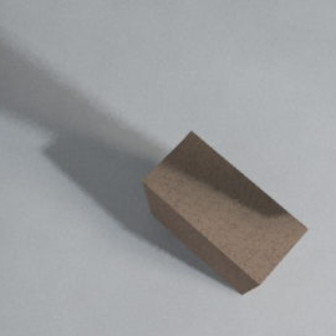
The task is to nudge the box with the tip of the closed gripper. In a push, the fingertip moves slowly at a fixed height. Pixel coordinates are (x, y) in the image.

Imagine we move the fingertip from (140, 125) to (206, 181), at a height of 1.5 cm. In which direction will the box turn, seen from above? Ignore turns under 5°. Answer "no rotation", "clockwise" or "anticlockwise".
clockwise
